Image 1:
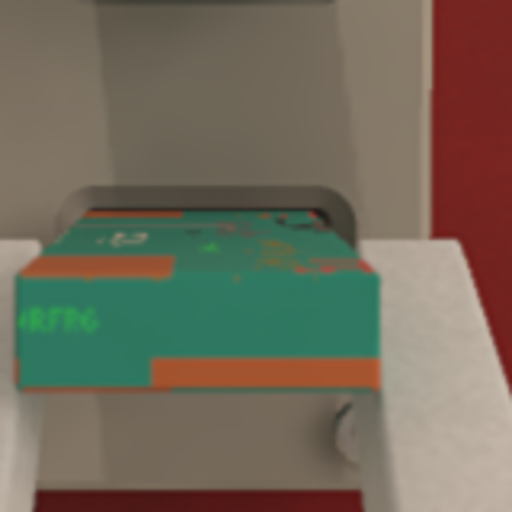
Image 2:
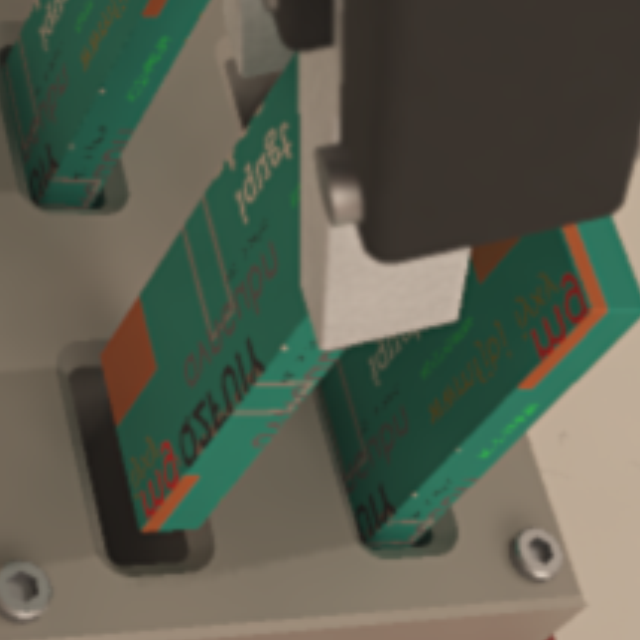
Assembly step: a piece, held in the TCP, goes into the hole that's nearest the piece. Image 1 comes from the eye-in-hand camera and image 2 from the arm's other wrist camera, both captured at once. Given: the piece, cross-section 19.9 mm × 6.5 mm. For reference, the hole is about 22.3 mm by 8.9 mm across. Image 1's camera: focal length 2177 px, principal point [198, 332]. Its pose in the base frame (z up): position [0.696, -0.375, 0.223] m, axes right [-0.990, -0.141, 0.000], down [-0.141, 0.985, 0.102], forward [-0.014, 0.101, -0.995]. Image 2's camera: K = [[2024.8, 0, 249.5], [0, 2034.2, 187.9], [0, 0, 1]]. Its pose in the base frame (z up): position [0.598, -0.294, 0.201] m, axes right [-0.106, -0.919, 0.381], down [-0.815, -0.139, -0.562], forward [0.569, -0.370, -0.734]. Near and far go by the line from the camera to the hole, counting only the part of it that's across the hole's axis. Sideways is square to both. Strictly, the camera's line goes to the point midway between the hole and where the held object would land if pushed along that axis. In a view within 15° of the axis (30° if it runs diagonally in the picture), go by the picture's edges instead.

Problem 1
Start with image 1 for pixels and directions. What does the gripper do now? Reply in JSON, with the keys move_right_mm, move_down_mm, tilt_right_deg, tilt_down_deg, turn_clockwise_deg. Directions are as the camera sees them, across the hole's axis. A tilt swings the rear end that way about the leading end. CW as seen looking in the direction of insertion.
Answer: {"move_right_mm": 0.6, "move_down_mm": 1.0, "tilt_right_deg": 0, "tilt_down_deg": 0, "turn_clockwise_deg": 0}
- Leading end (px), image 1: [199, 249]
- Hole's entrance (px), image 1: [206, 259]
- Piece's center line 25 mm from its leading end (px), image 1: [199, 270]
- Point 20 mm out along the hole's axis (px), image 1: [207, 277]
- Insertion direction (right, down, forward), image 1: [0.00, -0.10, 0.99]
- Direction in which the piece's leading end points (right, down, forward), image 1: [0.00, -0.10, 0.99]
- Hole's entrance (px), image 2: [134, 453]
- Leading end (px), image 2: [148, 440]
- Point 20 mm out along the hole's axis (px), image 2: [207, 353]
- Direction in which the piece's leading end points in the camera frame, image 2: [-0.38, 0.56, 0.73]
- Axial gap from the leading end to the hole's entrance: 2 mm
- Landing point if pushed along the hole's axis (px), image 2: [142, 448]
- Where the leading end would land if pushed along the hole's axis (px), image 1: [199, 247]
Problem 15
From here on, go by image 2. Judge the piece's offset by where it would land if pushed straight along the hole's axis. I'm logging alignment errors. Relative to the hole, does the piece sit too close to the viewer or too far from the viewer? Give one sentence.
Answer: It sits too far from the viewer.
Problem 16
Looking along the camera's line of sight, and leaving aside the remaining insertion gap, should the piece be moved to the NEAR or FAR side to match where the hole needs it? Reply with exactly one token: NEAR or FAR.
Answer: NEAR
